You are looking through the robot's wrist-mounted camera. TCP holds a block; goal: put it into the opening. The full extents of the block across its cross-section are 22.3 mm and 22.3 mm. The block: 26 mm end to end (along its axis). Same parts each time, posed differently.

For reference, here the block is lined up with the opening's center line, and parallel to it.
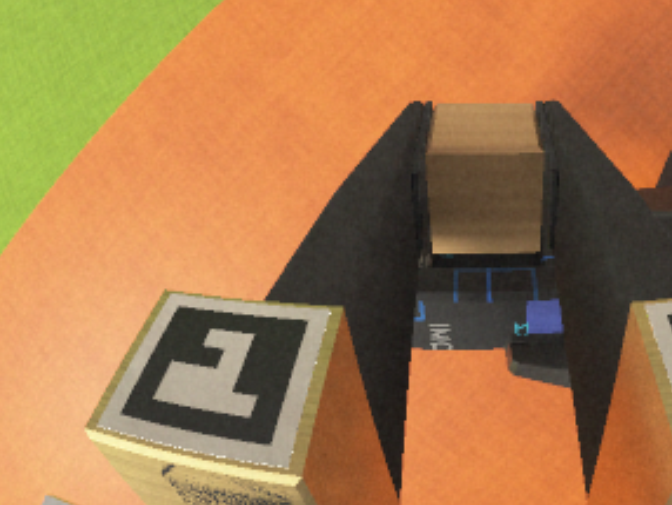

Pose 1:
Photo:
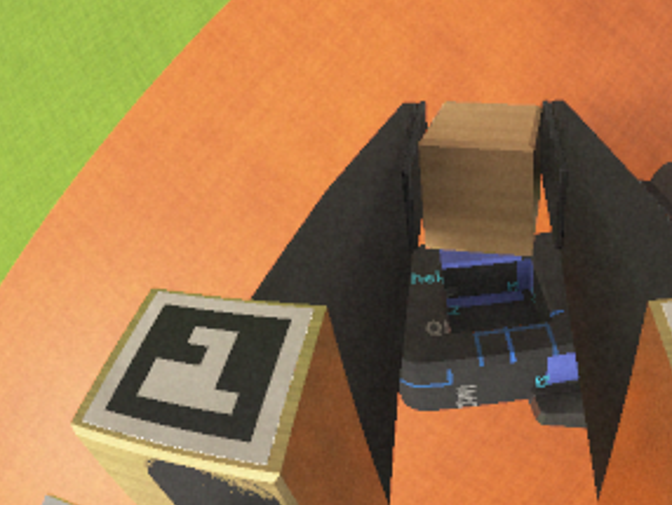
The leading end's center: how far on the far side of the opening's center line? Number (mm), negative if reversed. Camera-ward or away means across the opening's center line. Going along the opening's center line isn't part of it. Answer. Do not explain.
3

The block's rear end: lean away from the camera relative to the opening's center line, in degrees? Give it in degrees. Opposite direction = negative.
3

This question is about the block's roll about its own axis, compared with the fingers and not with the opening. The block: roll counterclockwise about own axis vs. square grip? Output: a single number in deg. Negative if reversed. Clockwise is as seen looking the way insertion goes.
-10

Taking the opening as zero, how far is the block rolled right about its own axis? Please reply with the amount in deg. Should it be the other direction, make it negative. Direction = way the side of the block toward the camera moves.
-18

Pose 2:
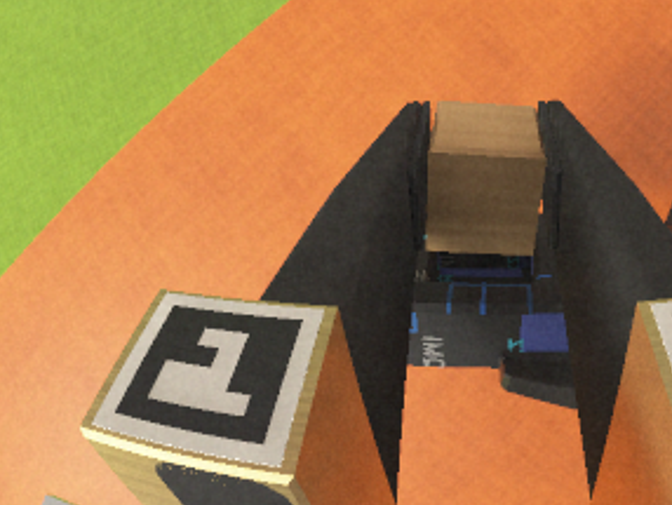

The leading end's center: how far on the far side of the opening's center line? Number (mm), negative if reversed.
2

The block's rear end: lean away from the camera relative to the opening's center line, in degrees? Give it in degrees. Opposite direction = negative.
-9

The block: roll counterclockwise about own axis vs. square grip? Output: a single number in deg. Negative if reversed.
0

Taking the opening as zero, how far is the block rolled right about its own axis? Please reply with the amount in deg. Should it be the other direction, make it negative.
2

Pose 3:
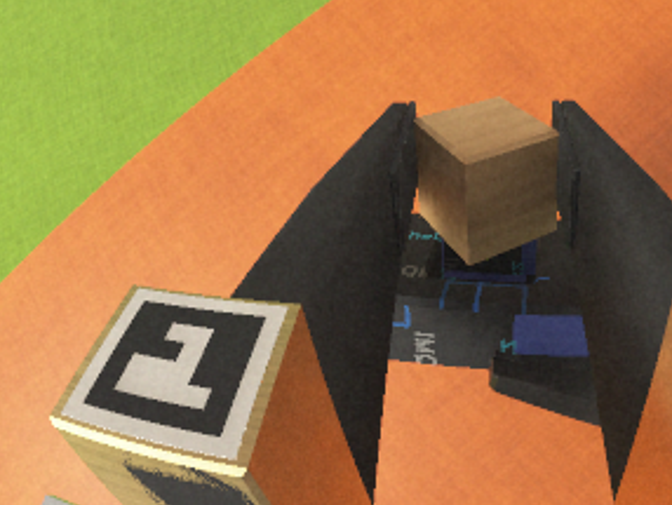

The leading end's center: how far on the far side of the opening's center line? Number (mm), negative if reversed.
2

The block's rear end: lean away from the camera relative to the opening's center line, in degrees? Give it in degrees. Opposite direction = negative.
-11

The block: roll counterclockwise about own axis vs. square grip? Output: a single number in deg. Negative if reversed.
32

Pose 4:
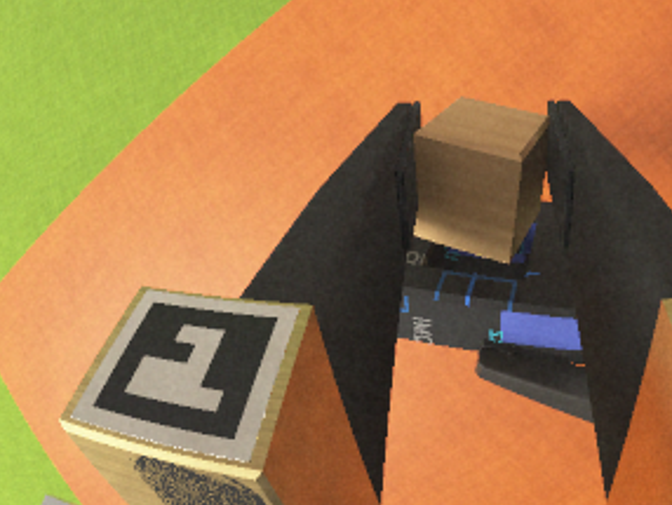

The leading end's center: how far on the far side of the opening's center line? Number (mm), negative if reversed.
-6

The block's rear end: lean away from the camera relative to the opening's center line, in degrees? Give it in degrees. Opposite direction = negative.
1

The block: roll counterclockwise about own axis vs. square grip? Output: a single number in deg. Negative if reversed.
-21

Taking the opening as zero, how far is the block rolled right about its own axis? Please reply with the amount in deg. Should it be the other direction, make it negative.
-10

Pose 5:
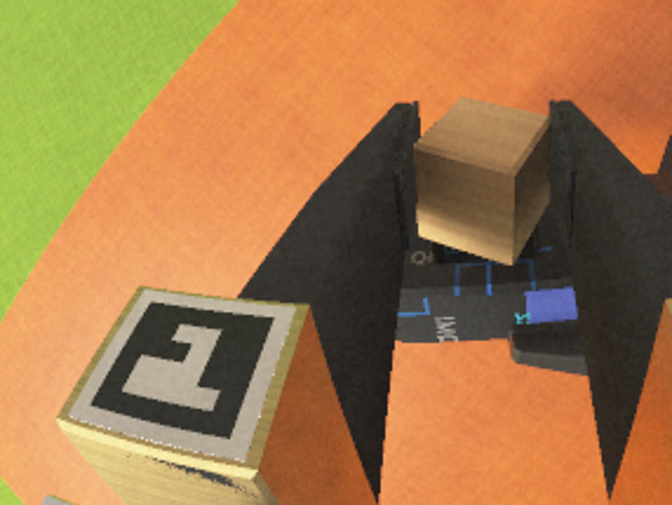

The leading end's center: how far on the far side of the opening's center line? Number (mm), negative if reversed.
-3

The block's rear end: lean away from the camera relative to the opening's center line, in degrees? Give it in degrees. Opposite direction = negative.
-5

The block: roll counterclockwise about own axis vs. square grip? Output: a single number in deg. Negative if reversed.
-25

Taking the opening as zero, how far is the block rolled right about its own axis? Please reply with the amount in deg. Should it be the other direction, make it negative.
-25

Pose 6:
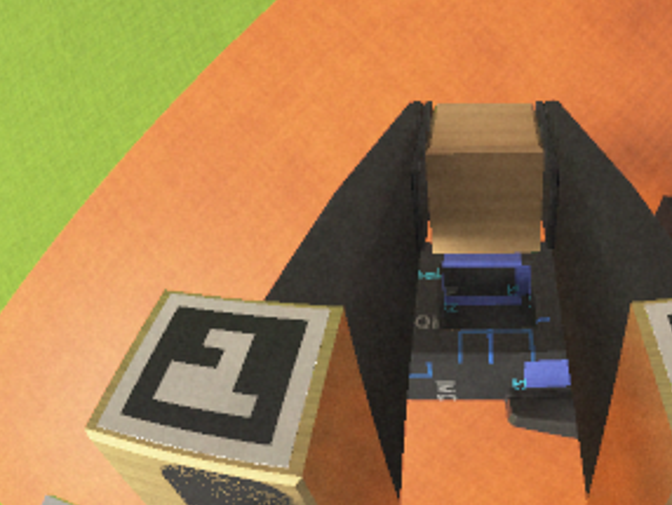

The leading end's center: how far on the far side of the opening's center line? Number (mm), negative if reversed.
0

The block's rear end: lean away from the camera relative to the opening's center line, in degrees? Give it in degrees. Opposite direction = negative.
0

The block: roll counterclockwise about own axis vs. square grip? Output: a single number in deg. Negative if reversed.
0

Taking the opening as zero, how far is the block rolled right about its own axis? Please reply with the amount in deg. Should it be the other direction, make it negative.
0

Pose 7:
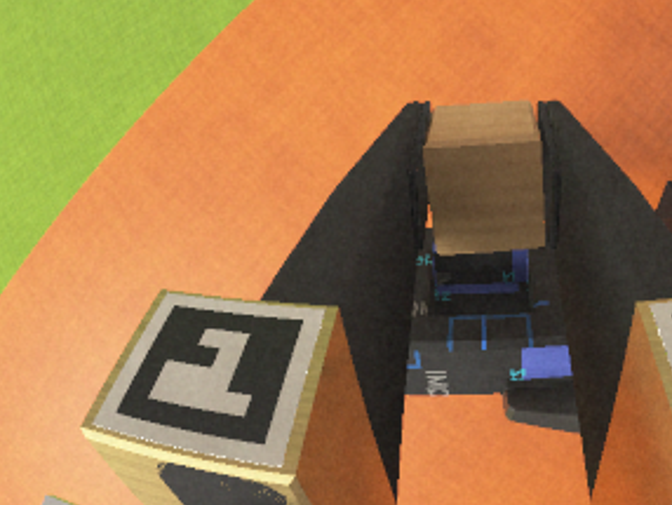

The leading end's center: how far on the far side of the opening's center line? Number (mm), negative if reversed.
4

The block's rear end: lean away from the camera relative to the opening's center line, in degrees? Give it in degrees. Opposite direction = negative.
3

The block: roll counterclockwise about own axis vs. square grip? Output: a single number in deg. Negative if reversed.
0

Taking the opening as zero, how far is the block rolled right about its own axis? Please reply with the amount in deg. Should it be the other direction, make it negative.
-1
